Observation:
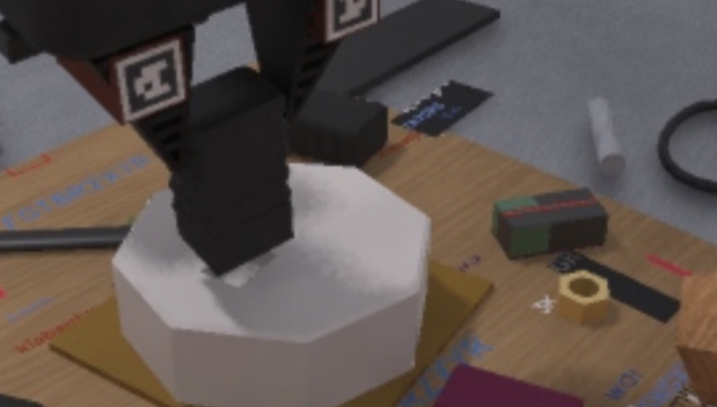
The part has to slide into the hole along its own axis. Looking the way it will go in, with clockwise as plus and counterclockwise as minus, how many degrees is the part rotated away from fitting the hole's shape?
+21°
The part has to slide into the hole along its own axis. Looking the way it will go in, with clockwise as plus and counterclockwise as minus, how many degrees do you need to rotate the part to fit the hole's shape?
-21°
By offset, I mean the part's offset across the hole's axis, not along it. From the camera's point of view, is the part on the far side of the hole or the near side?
The near side
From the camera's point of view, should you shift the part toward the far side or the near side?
The far side
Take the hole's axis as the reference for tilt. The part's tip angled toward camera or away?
away
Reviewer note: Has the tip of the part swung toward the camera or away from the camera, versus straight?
The tip has swung 10° away from the camera.
